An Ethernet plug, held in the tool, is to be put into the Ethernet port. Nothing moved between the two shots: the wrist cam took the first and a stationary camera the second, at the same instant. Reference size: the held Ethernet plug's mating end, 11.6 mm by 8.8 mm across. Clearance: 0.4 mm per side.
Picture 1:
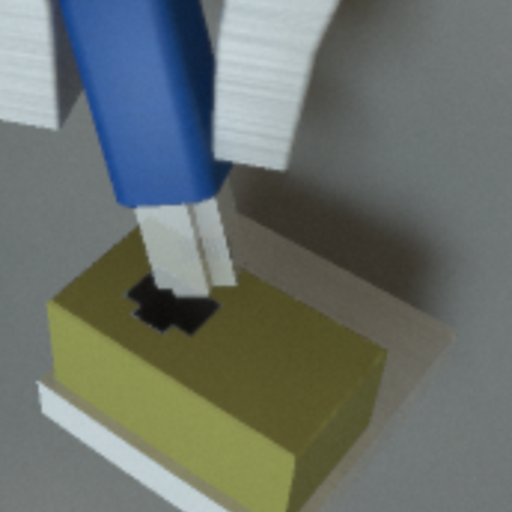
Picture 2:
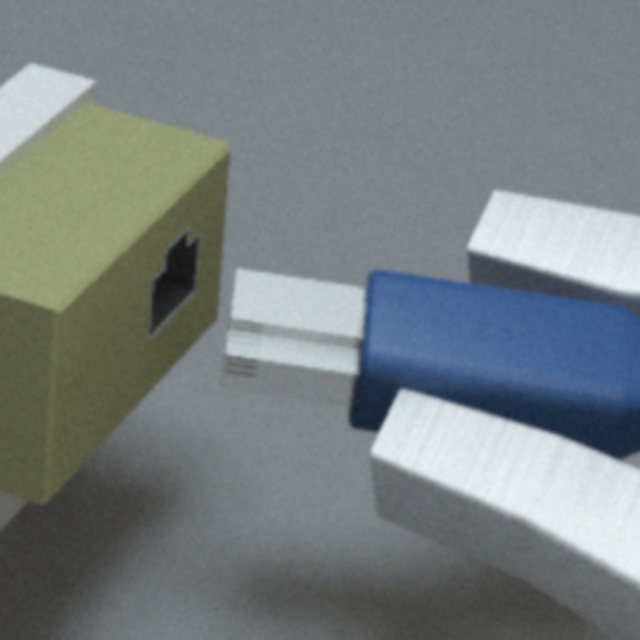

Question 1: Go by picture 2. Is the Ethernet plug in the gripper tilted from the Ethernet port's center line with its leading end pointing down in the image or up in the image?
down
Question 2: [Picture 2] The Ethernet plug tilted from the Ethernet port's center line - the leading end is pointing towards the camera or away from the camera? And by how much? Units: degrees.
towards, 20 degrees
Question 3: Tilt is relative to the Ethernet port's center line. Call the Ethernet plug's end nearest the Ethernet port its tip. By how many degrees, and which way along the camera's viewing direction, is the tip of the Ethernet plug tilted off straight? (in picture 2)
20° toward the camera
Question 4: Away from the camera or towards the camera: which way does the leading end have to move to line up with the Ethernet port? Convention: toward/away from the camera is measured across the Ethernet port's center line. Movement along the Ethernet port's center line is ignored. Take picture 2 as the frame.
away
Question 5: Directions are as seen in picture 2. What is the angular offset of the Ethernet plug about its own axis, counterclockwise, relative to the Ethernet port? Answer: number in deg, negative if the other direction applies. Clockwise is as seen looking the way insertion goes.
+23
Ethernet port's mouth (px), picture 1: (172, 300)
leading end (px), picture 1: (203, 274)
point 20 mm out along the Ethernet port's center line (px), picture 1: (174, 202)
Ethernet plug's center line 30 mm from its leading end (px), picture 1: (151, 78)
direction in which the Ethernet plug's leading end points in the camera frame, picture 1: [0.24, 0.88, 0.41]
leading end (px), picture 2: (227, 327)
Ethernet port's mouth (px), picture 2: (174, 285)
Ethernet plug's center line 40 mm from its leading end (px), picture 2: (579, 381)
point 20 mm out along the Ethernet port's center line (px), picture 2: (333, 332)
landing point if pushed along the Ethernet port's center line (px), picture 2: (154, 305)
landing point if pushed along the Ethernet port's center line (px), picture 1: (201, 317)
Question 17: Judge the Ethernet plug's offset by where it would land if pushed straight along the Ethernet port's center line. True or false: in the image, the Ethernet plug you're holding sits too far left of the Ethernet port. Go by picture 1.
False
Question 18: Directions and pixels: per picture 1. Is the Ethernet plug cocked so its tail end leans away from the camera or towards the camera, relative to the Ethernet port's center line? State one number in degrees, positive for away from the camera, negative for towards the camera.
+16
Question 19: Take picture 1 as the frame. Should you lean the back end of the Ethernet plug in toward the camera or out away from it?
toward
